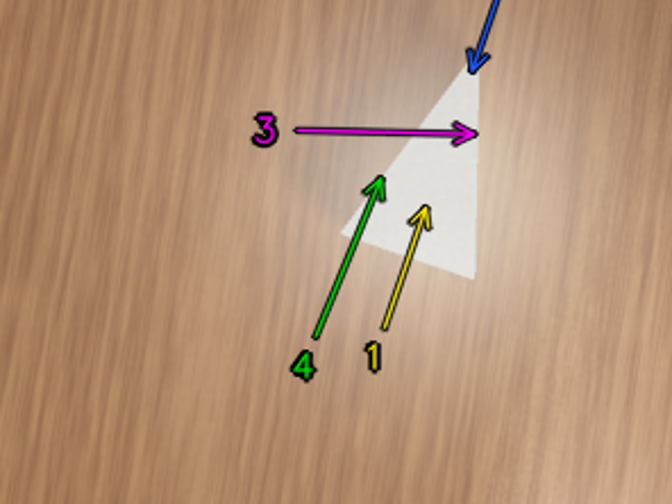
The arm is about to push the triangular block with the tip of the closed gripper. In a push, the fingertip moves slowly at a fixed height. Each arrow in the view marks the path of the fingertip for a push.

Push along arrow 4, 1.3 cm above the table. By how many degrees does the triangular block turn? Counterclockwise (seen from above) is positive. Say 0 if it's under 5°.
-21
